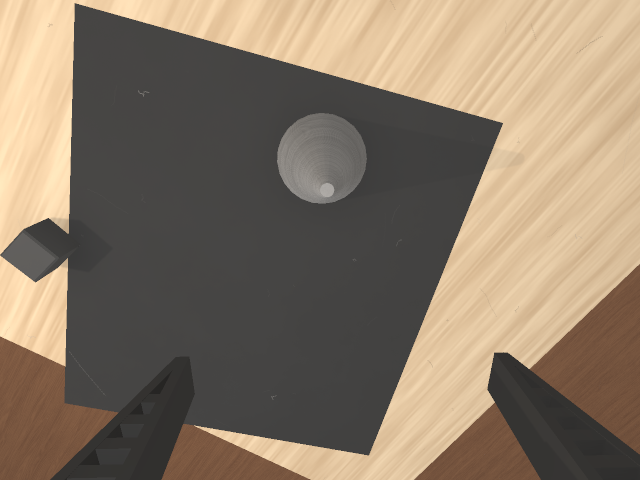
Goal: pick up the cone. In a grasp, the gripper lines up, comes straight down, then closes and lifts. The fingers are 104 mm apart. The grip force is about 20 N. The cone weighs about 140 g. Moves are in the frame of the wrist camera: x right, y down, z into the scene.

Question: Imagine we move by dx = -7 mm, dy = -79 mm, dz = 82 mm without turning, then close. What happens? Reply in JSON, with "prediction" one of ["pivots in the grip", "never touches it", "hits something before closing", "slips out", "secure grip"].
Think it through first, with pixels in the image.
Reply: Open fingertips: (229, 183) and (412, 182)
Their height above the table: 94 mm
Way in: clear.
The fingers overlap it by 12 mm from their tips.
Width at the pads: 15 mm
Once gripped, the pads press on it about 15° from head-on.
Weight: about 140 g
Center of mass: (323, 166), 1 mm horizontally from the middle of where it's gripped
The pads can hold that.
Answer: {"prediction": "secure grip"}

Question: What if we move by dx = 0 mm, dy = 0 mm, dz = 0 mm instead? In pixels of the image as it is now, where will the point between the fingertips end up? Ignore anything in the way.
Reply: (342, 373)

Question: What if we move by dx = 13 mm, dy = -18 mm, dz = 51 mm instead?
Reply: (363, 299)

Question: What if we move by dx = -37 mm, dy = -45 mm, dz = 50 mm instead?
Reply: (258, 242)

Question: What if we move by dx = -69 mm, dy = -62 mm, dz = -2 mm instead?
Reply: (141, 193)
